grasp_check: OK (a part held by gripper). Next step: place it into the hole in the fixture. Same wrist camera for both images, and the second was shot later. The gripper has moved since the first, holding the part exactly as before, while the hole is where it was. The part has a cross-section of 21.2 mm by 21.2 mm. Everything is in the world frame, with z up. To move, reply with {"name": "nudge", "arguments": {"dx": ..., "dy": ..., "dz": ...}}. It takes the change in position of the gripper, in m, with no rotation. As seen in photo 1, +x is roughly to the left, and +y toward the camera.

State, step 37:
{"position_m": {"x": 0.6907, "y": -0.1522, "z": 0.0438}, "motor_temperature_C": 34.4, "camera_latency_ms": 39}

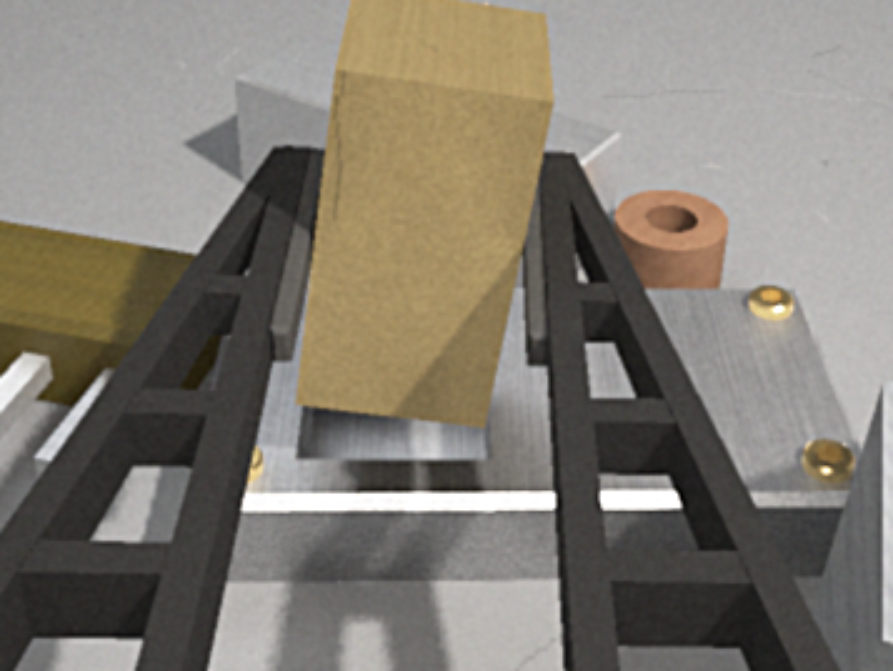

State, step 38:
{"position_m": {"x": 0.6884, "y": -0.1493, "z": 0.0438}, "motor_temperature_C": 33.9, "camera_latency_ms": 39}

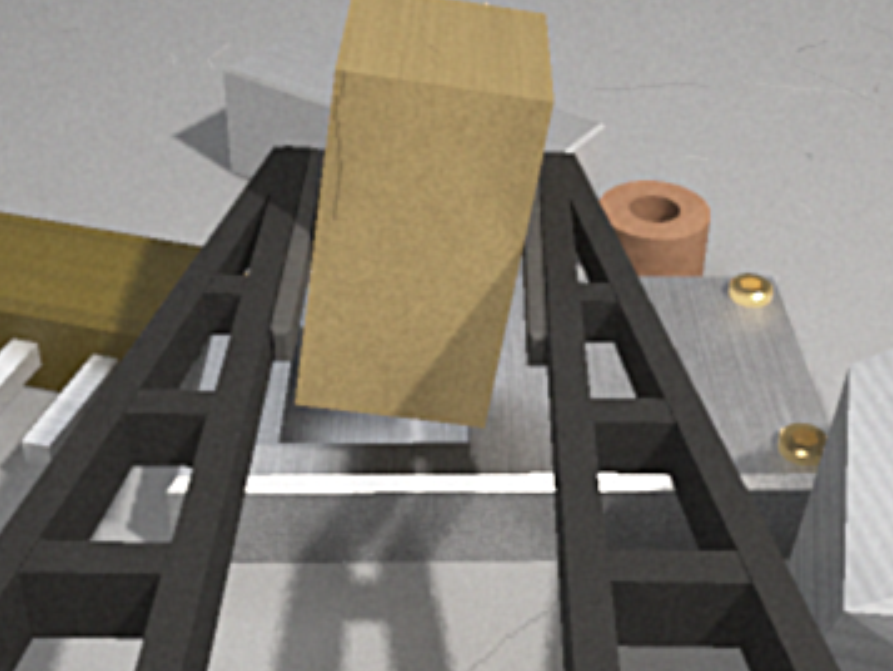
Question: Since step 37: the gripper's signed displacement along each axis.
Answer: {"x": -0.0023, "y": 0.0029, "z": 0.0000}

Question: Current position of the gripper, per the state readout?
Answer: {"x": 0.6884, "y": -0.1493, "z": 0.0438}
